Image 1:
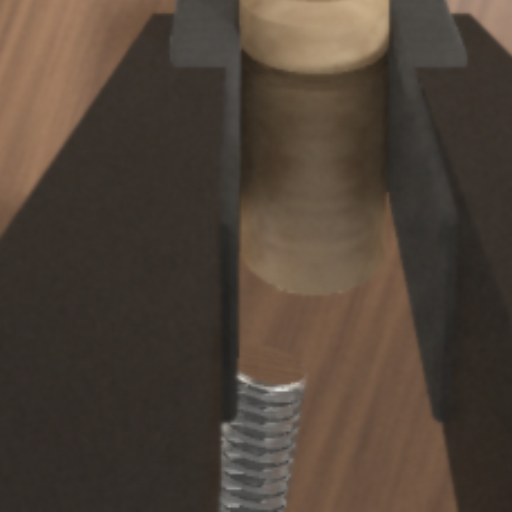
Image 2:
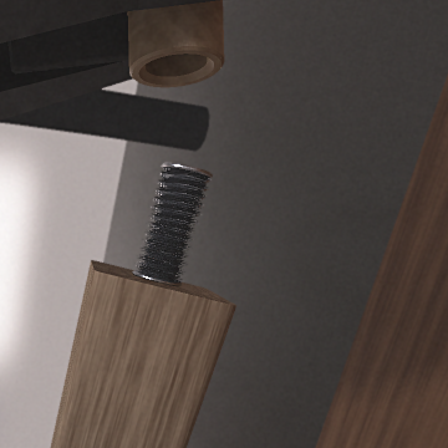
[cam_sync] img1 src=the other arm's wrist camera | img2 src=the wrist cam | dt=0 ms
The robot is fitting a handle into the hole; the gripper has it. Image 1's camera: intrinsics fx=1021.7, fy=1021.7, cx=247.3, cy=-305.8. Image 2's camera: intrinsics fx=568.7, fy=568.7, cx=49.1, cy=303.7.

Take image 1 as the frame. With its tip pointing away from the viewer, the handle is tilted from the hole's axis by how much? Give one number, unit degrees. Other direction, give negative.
16
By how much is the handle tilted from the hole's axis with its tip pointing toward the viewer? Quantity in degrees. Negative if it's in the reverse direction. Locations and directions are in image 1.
-16
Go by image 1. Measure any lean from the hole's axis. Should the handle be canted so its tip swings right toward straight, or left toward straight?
Left
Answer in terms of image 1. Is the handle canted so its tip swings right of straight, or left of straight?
Right
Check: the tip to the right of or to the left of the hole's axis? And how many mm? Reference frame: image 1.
4.1 mm left
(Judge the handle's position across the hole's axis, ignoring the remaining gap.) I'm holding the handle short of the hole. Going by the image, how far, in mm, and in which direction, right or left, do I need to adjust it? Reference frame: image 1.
4.1 mm, right
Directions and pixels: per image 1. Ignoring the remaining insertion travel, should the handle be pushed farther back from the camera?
No.
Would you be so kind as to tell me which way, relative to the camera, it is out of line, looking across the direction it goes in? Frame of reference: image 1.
Away from the camera
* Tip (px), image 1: (267, 364)
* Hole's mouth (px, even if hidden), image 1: (312, 248)
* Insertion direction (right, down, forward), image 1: [0.00, -1.00, -0.10]
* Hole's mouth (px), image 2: (176, 70)
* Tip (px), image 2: (187, 168)
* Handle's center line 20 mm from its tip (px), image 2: (151, 296)
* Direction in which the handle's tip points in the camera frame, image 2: [0.24, -0.96, -0.16]
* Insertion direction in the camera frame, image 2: [-0.02, -1.00, 0.01]
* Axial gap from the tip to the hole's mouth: 13.1 mm
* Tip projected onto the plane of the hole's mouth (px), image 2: (185, 81)
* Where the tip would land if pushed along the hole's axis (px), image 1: (267, 233)
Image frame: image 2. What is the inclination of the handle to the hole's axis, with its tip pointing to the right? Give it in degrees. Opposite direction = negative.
17
